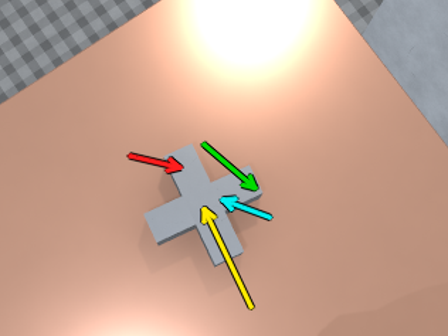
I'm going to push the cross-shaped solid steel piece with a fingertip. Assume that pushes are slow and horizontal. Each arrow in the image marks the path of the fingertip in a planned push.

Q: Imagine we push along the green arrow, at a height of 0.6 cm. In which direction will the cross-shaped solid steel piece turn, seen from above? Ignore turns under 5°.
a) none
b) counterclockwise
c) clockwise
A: c
